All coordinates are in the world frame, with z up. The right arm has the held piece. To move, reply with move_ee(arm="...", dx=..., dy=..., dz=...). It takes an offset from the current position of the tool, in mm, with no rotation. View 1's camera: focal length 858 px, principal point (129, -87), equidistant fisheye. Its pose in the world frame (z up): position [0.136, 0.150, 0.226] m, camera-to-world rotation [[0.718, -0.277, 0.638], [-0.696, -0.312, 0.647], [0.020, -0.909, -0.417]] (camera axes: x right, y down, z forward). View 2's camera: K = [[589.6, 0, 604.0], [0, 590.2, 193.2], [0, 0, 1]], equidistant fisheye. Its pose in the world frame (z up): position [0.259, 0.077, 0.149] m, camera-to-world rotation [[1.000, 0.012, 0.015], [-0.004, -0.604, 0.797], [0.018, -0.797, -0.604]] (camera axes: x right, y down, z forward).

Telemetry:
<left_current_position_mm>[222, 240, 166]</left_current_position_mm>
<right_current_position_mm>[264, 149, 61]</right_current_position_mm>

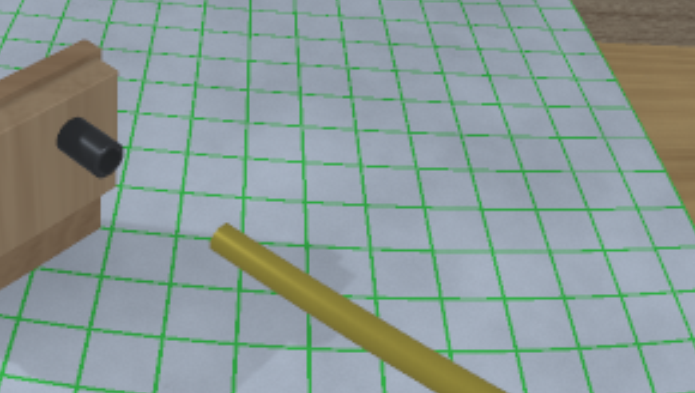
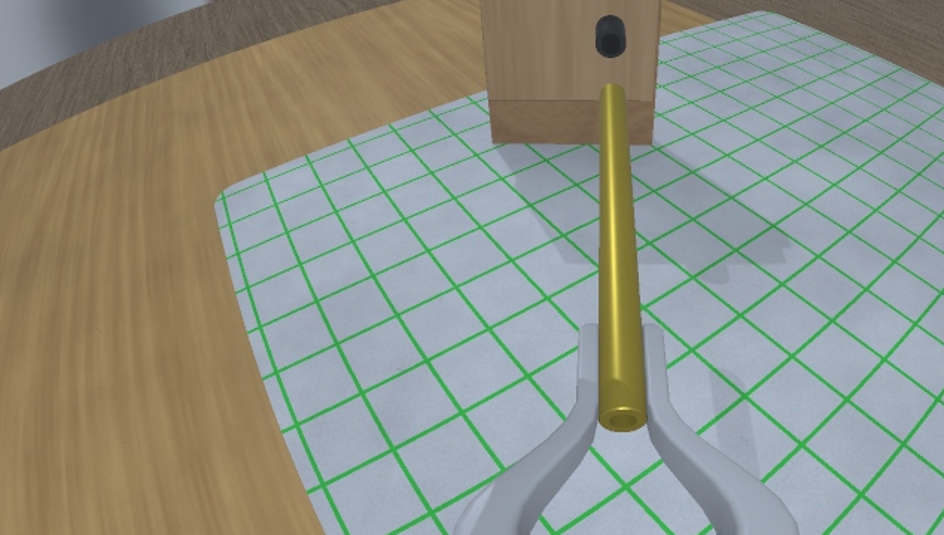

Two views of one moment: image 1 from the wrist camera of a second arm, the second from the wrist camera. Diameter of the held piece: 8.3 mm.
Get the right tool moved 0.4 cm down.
move_ee(arm="right", dx=0, dy=0, dz=-4)
